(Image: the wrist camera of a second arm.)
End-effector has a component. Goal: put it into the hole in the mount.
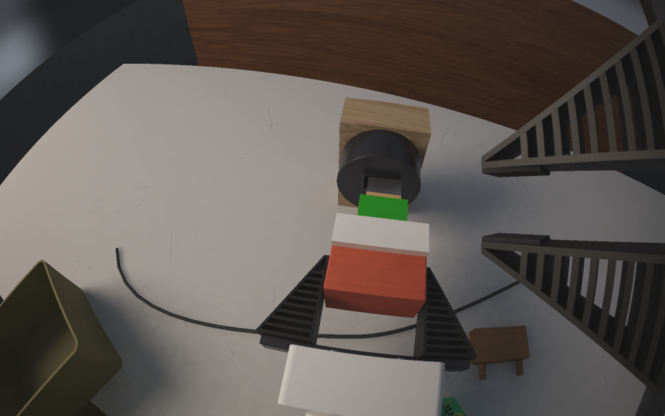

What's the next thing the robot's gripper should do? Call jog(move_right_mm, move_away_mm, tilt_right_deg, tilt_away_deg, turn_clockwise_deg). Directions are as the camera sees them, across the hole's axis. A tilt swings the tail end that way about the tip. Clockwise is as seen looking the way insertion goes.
jog(-2.7, 0.8, 0, 0, 1)
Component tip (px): (383, 184)
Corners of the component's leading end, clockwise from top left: (369, 176), (400, 180), (398, 192), (367, 188)
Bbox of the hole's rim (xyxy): [363, 175, 398, 192]
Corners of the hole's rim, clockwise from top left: (364, 175), (398, 179), (395, 192), (363, 188)
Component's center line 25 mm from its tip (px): (381, 210)
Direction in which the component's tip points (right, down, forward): [0.16, -0.79, 0.59]
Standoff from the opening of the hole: 1 mm
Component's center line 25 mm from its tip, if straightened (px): (381, 210)
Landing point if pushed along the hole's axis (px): (384, 183)
